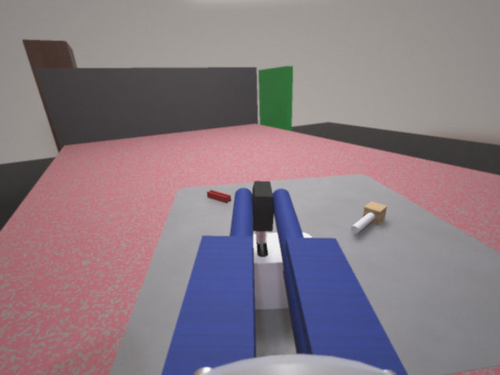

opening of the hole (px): [262, 247]
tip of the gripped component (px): [260, 233]
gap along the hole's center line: 14.1 mm
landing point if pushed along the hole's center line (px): [261, 250]

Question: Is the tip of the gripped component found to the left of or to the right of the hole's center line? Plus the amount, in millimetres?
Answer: left, 0.6 mm

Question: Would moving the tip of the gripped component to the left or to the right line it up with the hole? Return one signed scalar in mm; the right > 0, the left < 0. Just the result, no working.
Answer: 0.6

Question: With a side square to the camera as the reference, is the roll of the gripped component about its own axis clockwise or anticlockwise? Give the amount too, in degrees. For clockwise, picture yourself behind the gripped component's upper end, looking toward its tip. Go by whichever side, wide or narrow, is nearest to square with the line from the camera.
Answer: anticlockwise, 4°

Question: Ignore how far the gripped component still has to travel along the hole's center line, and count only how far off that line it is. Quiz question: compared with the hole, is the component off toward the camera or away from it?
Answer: Toward it

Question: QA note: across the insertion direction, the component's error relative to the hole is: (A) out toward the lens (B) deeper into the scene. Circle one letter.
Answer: A

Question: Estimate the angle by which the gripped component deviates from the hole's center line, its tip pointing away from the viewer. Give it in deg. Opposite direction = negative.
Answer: 2

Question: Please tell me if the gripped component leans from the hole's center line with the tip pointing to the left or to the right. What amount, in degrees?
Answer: left, 4°
